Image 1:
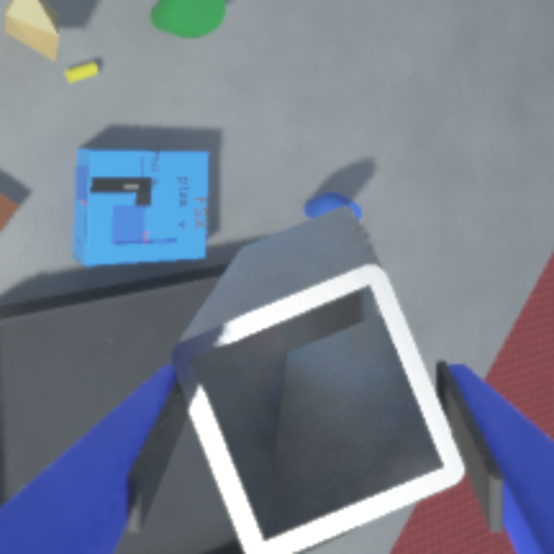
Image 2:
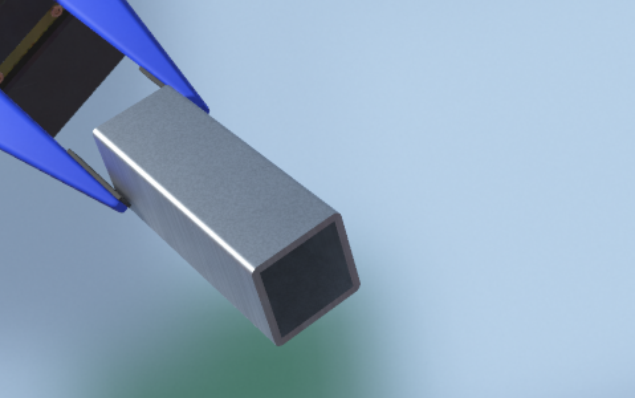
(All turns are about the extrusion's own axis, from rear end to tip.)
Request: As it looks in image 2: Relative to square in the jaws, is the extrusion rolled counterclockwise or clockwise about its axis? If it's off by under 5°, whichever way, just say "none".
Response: Clockwise
